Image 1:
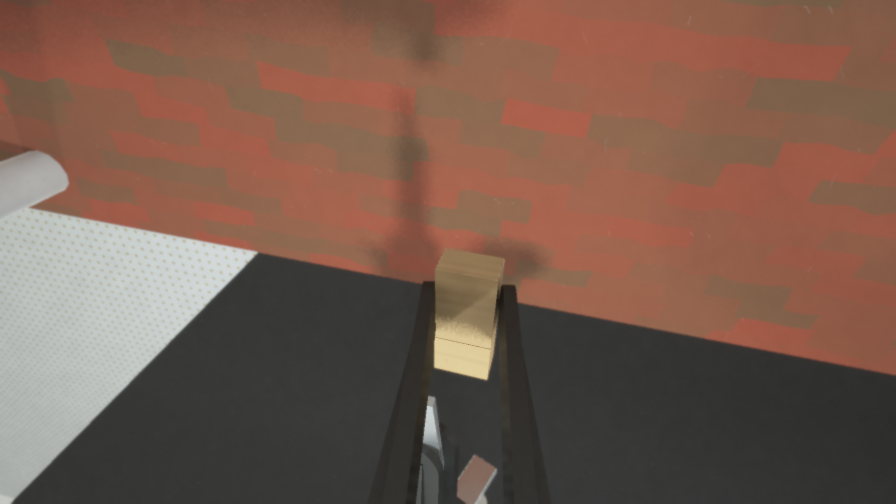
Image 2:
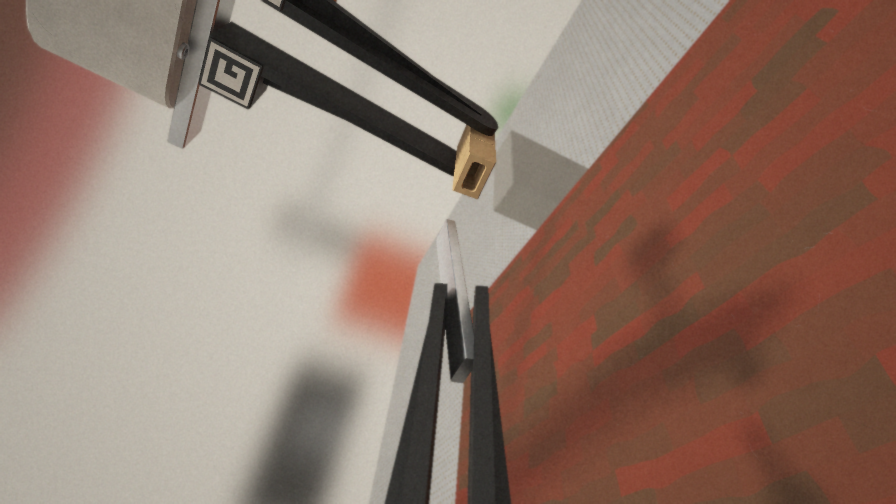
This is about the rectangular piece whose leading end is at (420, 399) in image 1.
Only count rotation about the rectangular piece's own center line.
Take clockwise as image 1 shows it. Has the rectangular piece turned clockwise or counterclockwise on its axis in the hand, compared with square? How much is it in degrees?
20.3° counterclockwise
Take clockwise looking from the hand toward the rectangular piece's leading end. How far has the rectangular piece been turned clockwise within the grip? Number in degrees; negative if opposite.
+20.3
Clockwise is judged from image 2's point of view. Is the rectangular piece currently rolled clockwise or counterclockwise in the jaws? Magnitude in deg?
20.3° clockwise
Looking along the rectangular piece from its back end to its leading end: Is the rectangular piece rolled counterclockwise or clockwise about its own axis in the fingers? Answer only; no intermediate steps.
Clockwise
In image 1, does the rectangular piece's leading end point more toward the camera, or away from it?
Toward
